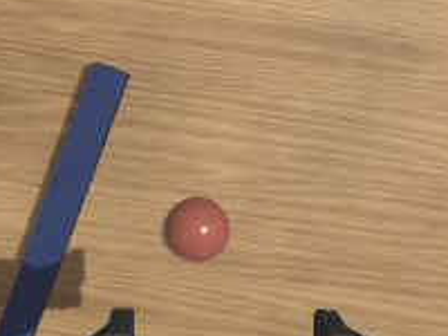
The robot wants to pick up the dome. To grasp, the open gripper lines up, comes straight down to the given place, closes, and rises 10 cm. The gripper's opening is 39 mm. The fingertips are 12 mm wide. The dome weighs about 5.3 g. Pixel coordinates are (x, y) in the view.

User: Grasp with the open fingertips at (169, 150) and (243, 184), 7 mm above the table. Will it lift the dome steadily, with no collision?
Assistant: No
